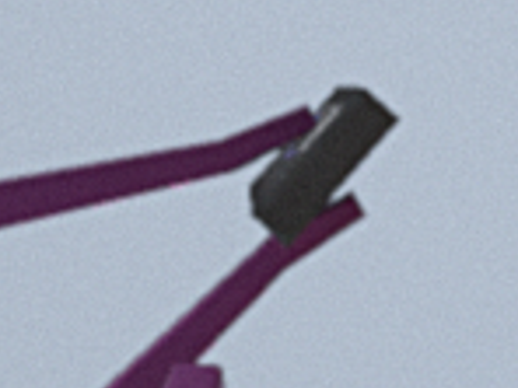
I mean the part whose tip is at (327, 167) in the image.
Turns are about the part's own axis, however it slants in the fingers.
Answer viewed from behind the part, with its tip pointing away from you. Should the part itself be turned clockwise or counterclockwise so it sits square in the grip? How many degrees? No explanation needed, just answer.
Counterclockwise, 20 degrees
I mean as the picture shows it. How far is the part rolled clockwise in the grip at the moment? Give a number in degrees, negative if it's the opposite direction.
-20
